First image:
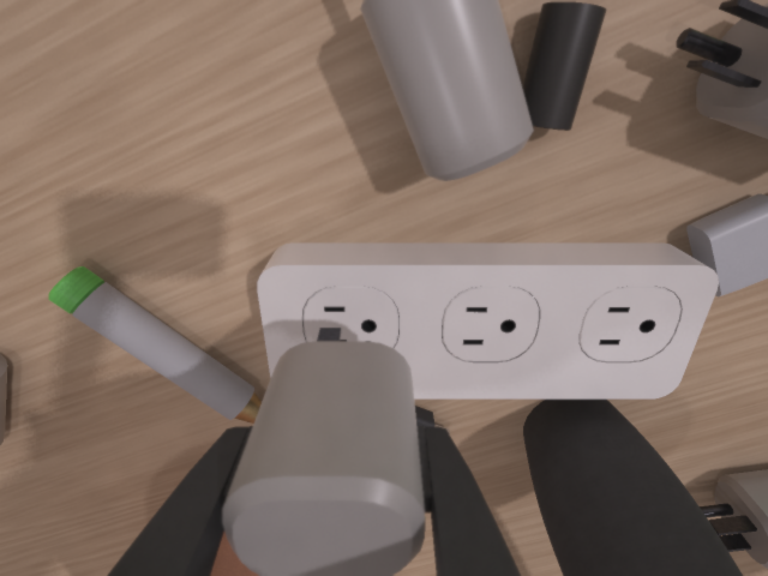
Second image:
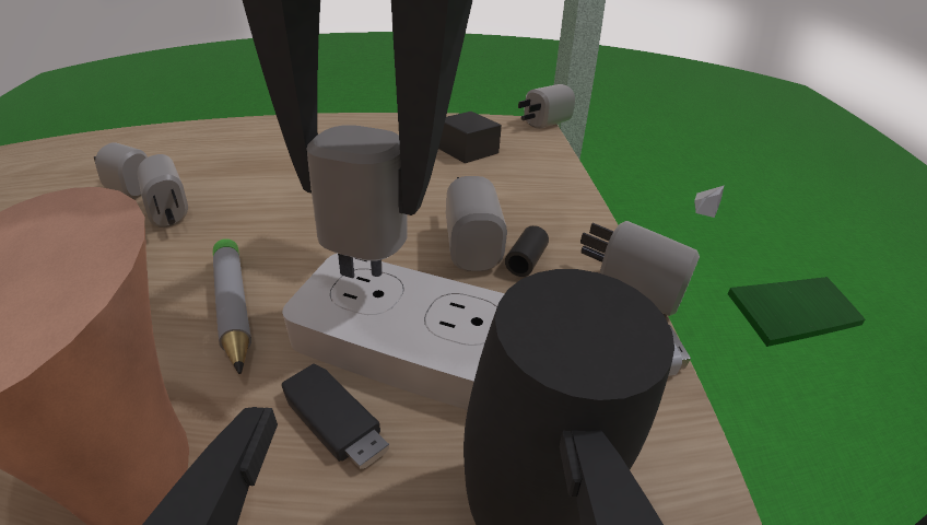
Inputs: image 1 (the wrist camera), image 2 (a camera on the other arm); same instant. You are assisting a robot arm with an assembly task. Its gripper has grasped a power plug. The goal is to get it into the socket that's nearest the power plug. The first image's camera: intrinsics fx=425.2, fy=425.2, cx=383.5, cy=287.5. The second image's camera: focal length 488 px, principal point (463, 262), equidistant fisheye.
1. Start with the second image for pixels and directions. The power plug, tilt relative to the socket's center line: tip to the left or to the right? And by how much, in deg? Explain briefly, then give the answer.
Tip at (364, 270)
50 mm back along its center line: (357, 166)
If it were straight, that would be at (357, 166)
The difference has a component of 0.0 px to the right
At about 2.63 px/mm, that's 0.0 / 2.63 = 0.0 mm
Its rear end leans asin(0.0 / 50) = 0° that way
=> 0°
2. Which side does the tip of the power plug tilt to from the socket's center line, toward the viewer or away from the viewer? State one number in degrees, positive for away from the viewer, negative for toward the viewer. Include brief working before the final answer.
If it were straight, the power plug would be seen about 52° from end-on
It's seen about 52° from end-on
Its rear end leans 52 - 52 = 0°
=> 0
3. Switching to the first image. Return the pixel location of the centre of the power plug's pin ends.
(348, 346)
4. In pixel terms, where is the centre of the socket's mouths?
(351, 326)
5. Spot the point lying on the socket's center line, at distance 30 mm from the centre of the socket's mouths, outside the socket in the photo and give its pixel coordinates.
(343, 385)
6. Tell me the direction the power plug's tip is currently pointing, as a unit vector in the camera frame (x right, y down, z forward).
[0.00, -0.45, 0.89]
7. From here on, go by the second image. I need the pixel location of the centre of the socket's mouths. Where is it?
(366, 290)
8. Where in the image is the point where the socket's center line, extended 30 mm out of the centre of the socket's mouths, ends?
(362, 235)
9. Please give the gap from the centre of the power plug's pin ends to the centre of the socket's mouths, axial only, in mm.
11.4 mm
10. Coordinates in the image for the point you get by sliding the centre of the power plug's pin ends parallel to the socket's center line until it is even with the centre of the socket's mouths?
(366, 290)
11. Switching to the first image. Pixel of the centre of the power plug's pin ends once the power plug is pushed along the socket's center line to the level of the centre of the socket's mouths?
(351, 326)
